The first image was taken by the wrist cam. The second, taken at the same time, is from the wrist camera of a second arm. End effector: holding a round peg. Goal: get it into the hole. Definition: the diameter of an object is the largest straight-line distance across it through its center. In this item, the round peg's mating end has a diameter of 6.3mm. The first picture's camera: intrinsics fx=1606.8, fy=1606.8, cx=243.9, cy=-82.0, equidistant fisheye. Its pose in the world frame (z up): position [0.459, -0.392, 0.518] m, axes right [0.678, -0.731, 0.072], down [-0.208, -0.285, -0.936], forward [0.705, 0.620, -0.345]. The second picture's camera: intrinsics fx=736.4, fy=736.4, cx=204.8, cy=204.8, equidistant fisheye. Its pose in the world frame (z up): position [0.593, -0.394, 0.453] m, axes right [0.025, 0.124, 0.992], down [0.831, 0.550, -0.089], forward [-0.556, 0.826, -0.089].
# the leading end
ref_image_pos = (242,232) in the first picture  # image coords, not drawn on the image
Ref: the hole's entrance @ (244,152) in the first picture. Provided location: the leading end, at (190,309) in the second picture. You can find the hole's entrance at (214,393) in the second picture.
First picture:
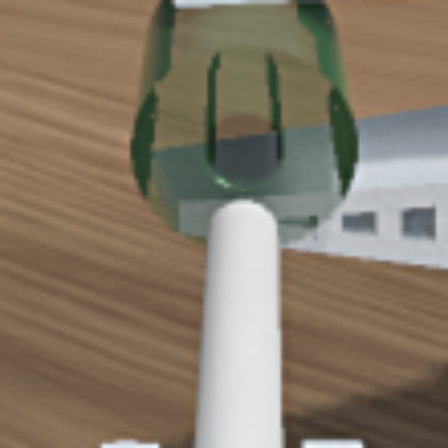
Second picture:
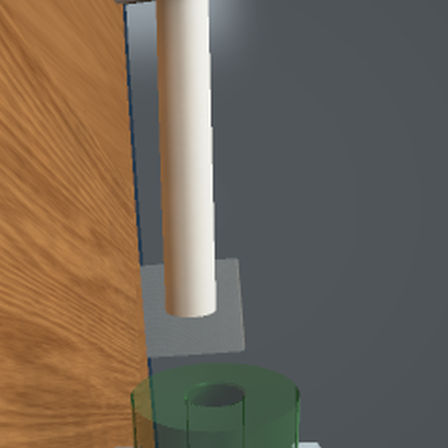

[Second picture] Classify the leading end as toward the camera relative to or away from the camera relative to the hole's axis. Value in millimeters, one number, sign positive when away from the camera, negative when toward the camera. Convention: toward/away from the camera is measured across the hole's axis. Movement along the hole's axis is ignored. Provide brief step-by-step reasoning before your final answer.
The second picture: leading end at (190,309), hole at (214,393)
The first picture: leading end at (242,232), hole at (244,152)
Let g be the gap along the axis, d the offset away from the second picture's camera, and s the offset to the right in the second picture
s ≈ -2.8 mm
In the second picture it looks 10.6 mm out along the axis: 0.91 g + 0.41 d + 0.01 s = 10.6
In the first picture it looks -0.3 mm across the axis (right is positive): -1.0 d + 0.01 s = -0.3
Solving: g = 11.6 mm, d = 0.3 mm
=> 0.3

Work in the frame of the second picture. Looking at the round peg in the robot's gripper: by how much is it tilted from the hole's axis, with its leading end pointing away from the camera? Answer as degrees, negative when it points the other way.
-1

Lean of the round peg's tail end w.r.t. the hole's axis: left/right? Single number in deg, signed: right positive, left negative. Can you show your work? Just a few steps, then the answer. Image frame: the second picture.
Leading end at (190,309)
30 mm back along its center line: (183,67)
If it were straight, that would be at (183,67)
The difference has a component of 0.0 px left
At about 8.35 px/mm, that's 0.0 / 8.35 = 0.0 mm
Its tail end leans asin(0.0 / 30) = 0° that way
=> 0

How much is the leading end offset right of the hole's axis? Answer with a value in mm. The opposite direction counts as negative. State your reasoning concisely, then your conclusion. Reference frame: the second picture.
Leading end at (190,309), hole at (214,393)
Gap along the axis ≈ 11.5 mm
Pushed straight in, it lands at (193,393)
Its miss has a component of 21.5 px left
Scale that way ≈ 7.7 px/mm
Offset = 21.5 / 7.7 = 2.8 mm
=> -2.8

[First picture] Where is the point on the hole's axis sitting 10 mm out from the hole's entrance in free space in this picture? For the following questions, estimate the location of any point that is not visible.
(245,197)

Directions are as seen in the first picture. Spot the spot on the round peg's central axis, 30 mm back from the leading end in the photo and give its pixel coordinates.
(238,416)

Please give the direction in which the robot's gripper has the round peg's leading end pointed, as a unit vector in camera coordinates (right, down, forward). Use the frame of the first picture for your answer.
[0.01, -0.27, 0.96]

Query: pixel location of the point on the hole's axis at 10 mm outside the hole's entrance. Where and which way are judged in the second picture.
(213,321)

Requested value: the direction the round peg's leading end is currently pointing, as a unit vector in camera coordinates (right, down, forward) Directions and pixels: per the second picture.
[0.03, 0.99, 0.15]

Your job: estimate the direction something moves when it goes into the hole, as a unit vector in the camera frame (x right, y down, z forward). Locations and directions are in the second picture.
[0.03, 0.99, 0.16]

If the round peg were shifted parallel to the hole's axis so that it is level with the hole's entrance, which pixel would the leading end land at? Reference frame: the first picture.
(241,178)

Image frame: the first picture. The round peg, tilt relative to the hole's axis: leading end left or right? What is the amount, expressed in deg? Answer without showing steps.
Right, 1°

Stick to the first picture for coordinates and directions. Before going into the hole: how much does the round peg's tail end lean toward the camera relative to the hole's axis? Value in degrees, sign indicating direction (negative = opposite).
0
